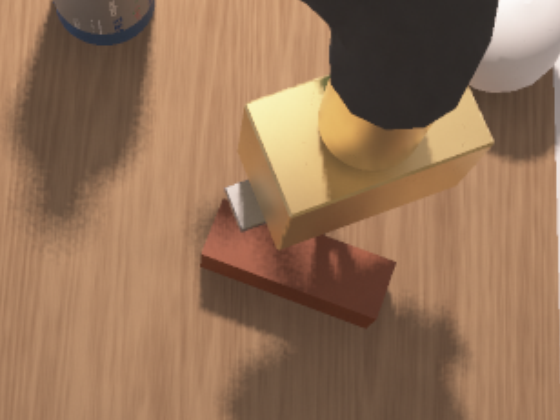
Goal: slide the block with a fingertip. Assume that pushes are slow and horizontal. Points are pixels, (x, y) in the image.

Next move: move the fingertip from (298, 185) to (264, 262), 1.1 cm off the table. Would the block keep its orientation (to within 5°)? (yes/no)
no
